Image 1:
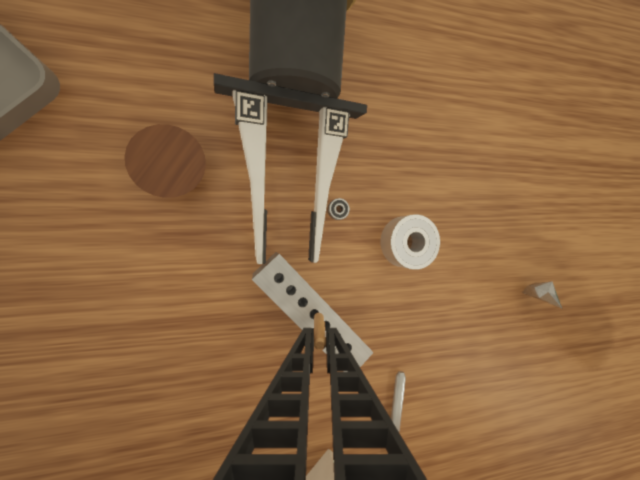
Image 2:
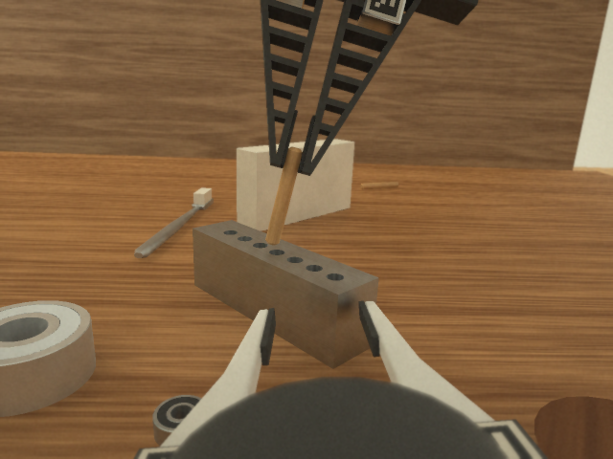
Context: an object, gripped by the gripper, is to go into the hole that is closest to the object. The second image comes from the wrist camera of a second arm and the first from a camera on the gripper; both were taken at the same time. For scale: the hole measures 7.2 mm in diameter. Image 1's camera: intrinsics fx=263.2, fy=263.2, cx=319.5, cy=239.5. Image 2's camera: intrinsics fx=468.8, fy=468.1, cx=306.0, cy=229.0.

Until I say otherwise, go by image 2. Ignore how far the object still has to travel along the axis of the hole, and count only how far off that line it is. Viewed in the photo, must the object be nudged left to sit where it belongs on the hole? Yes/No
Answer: No
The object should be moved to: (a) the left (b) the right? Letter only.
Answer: b
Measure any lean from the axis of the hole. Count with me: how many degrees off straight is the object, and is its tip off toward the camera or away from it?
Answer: 1.6 degrees, toward the camera.
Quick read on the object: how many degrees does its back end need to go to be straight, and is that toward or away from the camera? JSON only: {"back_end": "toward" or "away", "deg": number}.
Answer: {"back_end": "toward", "deg": 1.6}
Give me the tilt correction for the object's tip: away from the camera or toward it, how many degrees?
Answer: Away from the camera, 1.6°
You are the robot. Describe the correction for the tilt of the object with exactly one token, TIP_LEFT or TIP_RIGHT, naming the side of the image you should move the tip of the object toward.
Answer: TIP_RIGHT
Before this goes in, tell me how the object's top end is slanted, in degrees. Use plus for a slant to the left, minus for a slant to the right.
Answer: -12.4°
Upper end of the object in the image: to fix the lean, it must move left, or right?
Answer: left
